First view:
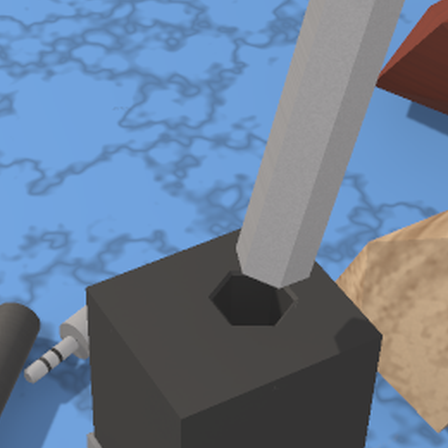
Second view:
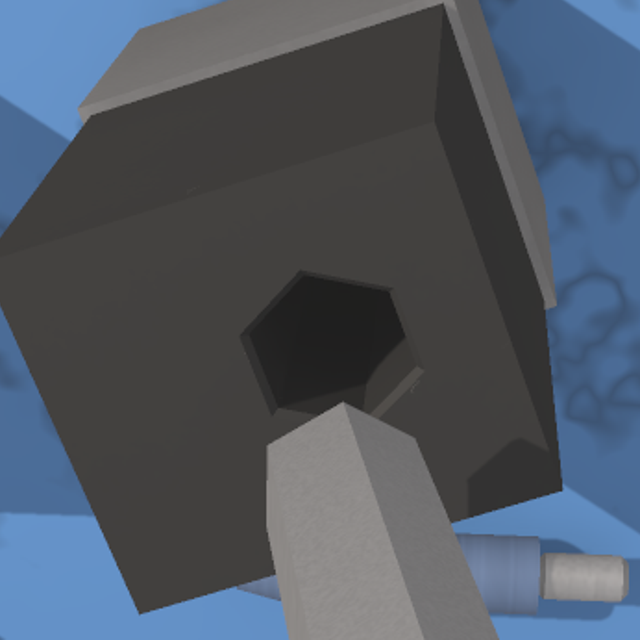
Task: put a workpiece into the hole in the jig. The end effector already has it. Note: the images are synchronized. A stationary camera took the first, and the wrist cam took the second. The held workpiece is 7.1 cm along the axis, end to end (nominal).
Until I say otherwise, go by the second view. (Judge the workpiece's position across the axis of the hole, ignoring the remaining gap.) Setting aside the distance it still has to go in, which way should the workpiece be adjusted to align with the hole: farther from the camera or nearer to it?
Nearer

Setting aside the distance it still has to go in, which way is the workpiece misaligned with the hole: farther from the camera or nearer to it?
Farther

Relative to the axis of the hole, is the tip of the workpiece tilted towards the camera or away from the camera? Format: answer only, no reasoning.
Away

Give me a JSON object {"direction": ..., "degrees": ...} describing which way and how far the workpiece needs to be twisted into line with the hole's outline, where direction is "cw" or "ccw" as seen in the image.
{"direction": "ccw", "degrees": 21}

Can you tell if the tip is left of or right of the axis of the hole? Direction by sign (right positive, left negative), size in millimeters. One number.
+2
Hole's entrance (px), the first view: x=253, y=297
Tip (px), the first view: x=271, y=265
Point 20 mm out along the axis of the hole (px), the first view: x=259, y=200
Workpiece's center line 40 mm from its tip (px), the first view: x=347, y=28
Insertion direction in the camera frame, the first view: [0.05, 0.66, 0.75]
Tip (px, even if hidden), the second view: x=339, y=477
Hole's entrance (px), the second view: x=332, y=353
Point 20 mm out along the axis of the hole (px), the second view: x=307, y=488
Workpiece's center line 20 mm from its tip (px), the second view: x=385, y=628
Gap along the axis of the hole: 11 mm
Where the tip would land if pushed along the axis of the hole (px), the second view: x=350, y=406
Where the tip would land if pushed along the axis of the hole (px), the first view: x=267, y=316

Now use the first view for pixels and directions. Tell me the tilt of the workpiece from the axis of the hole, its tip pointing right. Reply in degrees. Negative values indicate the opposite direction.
-11

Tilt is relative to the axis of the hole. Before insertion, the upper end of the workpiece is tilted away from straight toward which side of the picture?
Right

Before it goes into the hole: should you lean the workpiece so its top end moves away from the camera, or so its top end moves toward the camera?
toward
